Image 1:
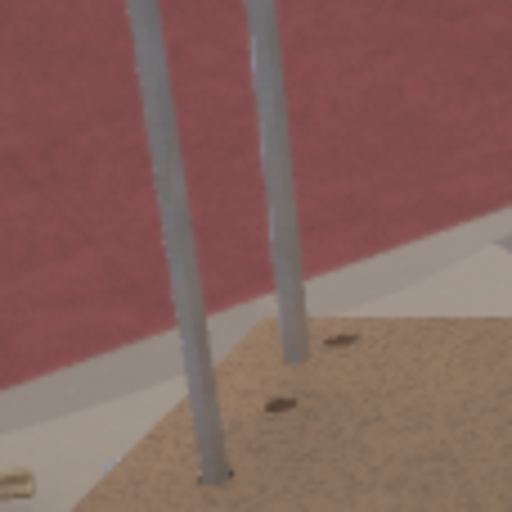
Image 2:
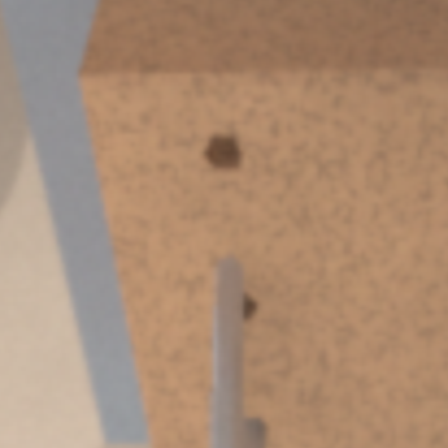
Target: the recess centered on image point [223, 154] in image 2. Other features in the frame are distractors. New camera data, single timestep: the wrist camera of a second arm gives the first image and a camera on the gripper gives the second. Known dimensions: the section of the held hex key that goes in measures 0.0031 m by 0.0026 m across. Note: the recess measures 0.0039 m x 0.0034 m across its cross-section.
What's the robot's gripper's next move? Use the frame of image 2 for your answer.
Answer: Tilt the held hex key's back end 2.1° to the left, pivoting on its leading end. Turn it 8.4° clockwise, as seen from its back end. Move the held hex key 1.5 mm to the left and 10.6 mm toward the viewer. Then push it straight in.
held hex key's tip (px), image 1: (297, 360)
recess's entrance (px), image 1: (340, 340)
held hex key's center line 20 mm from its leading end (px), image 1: (278, 178)
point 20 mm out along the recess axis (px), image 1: (316, 165)
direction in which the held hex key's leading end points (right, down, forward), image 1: [0.06, 0.97, 0.25]
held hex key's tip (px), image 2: (229, 267)
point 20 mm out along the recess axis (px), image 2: (212, 270)
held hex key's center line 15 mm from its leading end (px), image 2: (228, 355)
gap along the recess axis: 2.2 mm
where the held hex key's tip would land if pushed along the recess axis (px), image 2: (230, 255)
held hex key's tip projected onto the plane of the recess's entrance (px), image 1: (300, 380)
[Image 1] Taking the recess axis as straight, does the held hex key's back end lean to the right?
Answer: yes
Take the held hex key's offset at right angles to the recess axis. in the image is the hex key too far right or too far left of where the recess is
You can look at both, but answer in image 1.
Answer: too far left
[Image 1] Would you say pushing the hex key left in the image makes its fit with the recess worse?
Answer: Yes
